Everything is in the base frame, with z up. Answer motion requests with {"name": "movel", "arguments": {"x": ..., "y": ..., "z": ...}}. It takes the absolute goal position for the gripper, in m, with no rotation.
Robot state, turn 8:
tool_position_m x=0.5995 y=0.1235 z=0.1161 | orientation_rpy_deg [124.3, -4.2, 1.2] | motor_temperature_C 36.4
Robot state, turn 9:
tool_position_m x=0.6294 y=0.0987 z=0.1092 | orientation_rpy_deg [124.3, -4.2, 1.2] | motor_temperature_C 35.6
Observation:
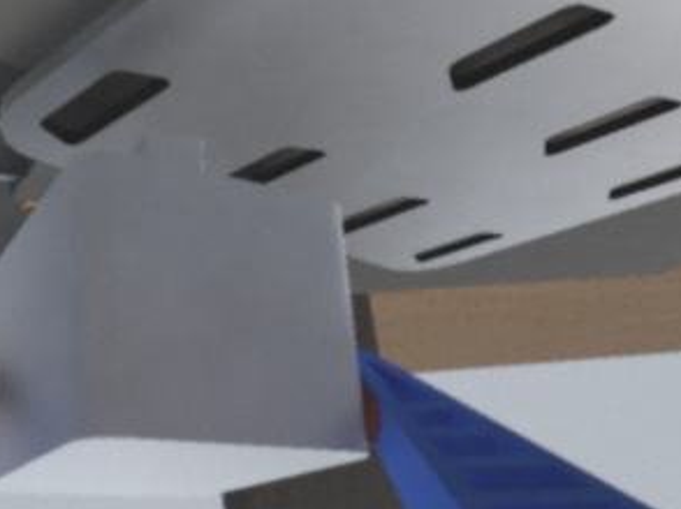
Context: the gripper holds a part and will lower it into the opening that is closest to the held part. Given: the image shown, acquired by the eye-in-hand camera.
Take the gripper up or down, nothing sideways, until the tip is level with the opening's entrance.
{"name": "movel", "arguments": {"x": 0.6294, "y": 0.0987, "z": 0.0957}}
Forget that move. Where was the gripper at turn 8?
x=0.5995 y=0.1235 z=0.1161
